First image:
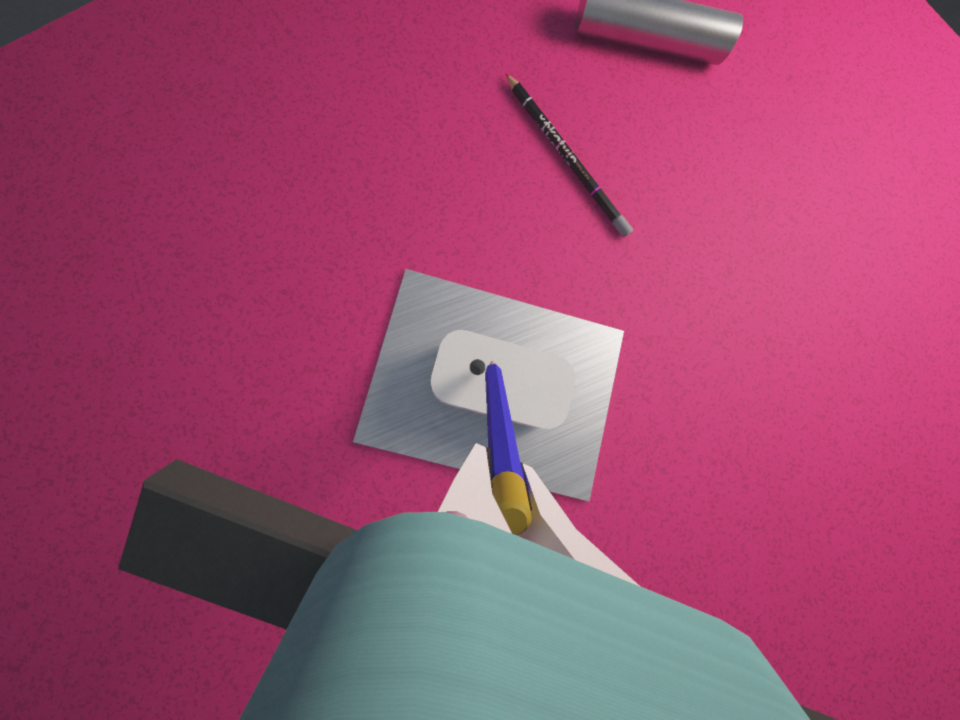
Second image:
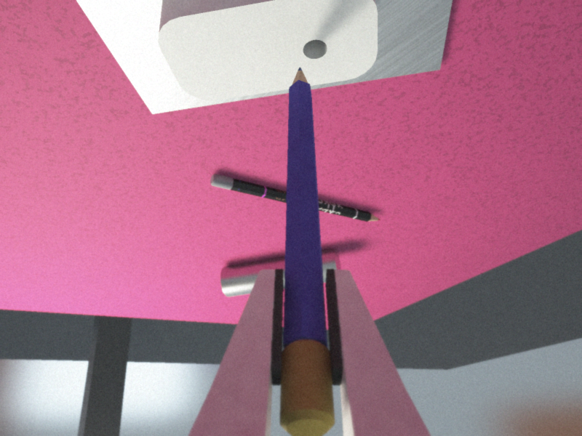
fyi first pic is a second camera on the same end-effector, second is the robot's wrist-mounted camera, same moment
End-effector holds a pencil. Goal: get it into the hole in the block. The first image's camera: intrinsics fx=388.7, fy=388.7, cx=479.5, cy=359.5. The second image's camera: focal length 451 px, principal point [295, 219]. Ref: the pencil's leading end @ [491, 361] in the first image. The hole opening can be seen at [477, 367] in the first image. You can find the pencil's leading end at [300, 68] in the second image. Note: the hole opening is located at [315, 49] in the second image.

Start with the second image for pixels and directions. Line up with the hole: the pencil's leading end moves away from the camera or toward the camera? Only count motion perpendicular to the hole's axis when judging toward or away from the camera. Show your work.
Leading end at [300, 68], hole at [315, 49]
Gap along the axis ≈ 3.4 mm
Pushed straight in, it lands at [299, 61]
Its miss has a component of 10.1 px away from the camera
Scale that way ≈ 2.09 px/mm
Offset = 10.1 / 2.09 = 4.8 mm
Answer: Toward

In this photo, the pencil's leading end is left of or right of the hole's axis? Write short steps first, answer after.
Leading end at [300, 68], hole at [315, 49]
Gap along the axis ≈ 3.4 mm
Pushed straight in, it lands at [299, 61]
Its miss has a component of 16.8 px left
Scale that way ≈ 2.71 px/mm
Offset = 16.8 / 2.71 = 6.2 mm
Answer: Left

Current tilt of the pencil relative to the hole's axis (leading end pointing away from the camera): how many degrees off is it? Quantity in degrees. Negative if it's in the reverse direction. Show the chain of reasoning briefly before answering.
If it were straight, the pencil would be seen about 45° from end-on
It's seen about 22° from end-on
Its rear end leans 45 - 22 = 23° toward the camera, so its leading end points away from the camera
Answer: 23
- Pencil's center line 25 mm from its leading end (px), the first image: [493, 374]
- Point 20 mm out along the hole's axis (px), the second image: [319, 91]
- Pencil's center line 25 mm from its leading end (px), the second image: [300, 98]
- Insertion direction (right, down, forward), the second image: [-0.06, -0.89, 0.45]
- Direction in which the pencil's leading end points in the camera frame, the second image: [0.00, -0.65, 0.76]
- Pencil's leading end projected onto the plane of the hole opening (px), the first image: [491, 362]

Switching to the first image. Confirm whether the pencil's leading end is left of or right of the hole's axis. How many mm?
7.4 mm right

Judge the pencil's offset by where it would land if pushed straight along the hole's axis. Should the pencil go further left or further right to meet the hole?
left
